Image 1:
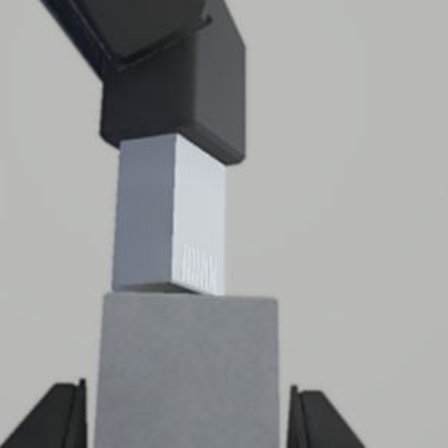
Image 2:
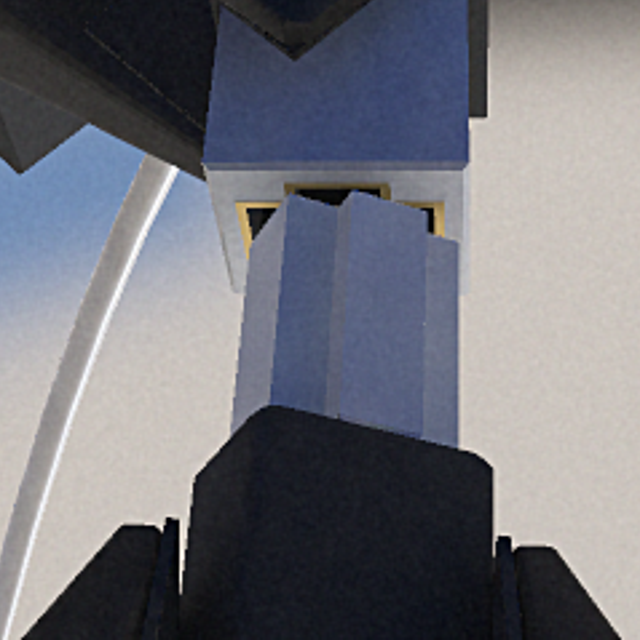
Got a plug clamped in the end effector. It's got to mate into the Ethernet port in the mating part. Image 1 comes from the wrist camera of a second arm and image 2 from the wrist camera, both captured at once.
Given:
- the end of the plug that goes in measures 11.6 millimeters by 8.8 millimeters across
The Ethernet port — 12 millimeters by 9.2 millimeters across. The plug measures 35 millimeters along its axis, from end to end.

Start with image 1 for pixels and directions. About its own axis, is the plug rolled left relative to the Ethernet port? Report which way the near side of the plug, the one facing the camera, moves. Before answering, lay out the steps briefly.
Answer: Across its tip, its midline runs from x=132, y=295 to x=209, y=290
Matched to the Ethernet port, that would run from x=126, y=292 to x=213, y=294
So it's rolled about 27° left
So: Yes

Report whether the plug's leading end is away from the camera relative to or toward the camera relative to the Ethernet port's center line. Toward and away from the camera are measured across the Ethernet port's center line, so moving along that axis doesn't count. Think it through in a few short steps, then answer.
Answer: Image 1: tip at x=169, y=293, Ethernet port at x=190, y=308
Image 2: tip at x=354, y=240, Ethernet port at x=342, y=236
Let g be the gap along the axis, d the offset away from image 1's camera, and s the offset to the right in image 1
s ≈ -2.1 mm
In image 1 it looks 1.4 mm out along the axis: 0.99 g - 0.16 d = 1.4
In image 2 it looks 0.7 mm across the axis (right is positive): 0.99 d + 0.1 s = 0.7
Solving: g = 1.6 mm, d = 0.9 mm
So: Away
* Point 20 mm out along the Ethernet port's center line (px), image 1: x=195, y=121
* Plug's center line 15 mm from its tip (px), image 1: x=174, y=152
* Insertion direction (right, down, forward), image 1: [-0.03, 0.92, -0.40]
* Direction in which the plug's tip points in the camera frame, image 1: [-0.03, 0.92, -0.39]
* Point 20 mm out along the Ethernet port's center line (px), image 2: x=328, y=538
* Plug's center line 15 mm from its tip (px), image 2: x=341, y=465
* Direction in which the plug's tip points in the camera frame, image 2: [0.06, -0.76, 0.65]
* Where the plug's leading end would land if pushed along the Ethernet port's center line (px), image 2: x=354, y=218
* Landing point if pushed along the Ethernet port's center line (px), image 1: x=169, y=309
